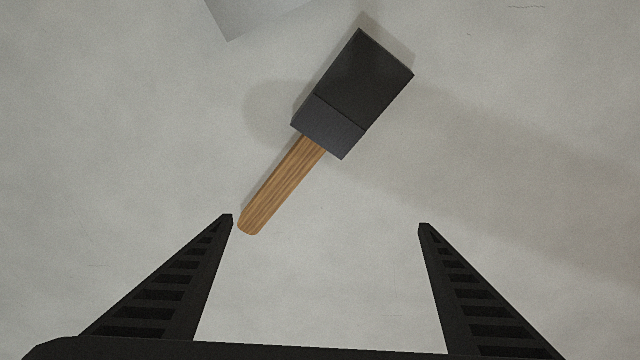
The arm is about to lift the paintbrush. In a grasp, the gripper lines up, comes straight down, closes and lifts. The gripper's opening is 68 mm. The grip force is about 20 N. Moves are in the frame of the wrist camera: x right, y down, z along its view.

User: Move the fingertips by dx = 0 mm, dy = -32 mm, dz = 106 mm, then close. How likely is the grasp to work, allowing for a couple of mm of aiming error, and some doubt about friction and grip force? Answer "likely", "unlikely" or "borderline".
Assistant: unlikely

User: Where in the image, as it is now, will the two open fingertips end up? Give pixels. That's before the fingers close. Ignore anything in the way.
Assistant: [270, 153] and [374, 157]
